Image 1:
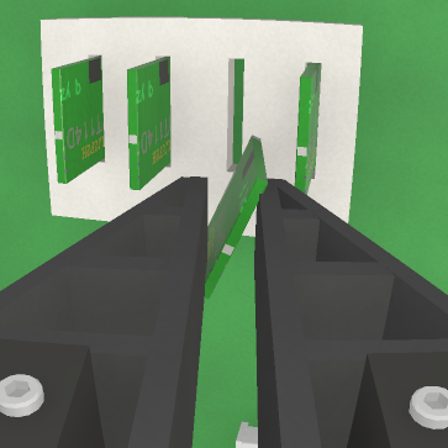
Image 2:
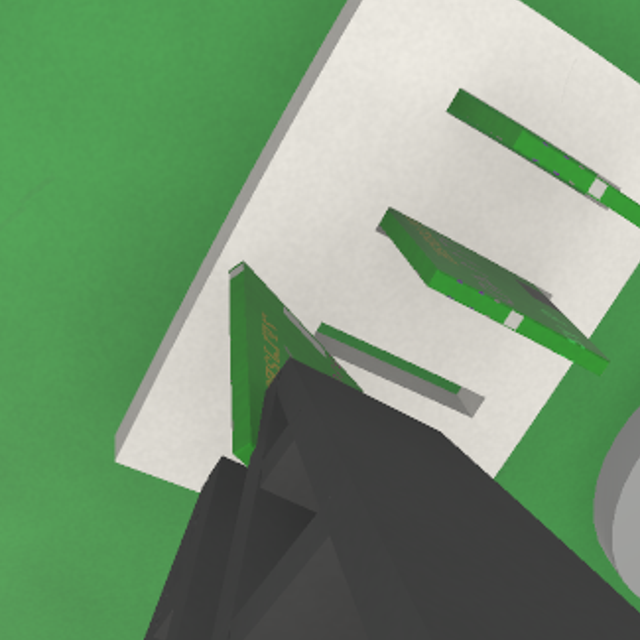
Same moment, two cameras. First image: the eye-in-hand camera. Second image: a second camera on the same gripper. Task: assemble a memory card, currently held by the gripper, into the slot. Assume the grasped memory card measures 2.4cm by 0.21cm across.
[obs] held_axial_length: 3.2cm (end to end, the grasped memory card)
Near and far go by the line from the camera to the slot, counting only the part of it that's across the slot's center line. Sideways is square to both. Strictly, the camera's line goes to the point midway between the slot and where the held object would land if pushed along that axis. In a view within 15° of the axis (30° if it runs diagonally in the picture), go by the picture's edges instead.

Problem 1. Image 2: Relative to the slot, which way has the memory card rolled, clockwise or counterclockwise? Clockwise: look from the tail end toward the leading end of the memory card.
clockwise

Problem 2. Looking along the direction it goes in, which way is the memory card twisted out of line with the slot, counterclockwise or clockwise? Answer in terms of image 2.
It's twisted 23° clockwise out of line.

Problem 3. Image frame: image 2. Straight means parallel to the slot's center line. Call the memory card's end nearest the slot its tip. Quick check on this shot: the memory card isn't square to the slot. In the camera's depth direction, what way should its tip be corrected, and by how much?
Away from the camera, 7°

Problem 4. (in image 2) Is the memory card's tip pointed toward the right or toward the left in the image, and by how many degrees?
Toward the right, 9°

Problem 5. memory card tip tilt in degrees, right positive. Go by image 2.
9

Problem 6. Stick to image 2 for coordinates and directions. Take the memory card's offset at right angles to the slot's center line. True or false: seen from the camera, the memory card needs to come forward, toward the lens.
False

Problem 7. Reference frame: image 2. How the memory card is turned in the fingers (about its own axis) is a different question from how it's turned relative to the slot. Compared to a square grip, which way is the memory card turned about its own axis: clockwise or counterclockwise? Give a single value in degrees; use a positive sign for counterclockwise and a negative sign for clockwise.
-23
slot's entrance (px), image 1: (235, 116)
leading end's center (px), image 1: (233, 184)
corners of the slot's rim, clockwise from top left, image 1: (228, 58), (244, 58), (241, 172), (226, 171)
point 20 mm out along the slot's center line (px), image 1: (214, 137)
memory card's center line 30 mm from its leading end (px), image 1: (231, 237)
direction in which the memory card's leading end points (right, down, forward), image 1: [0.04, -0.34, 0.94]
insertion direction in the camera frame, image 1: [0.23, -0.33, 0.92]
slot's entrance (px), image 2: (400, 372)
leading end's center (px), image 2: (299, 332)
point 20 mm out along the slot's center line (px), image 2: (446, 452)
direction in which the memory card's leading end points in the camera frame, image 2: [-0.09, -0.66, 0.75]
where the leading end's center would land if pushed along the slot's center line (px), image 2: (297, 327)
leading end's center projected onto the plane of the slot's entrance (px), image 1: (234, 182)
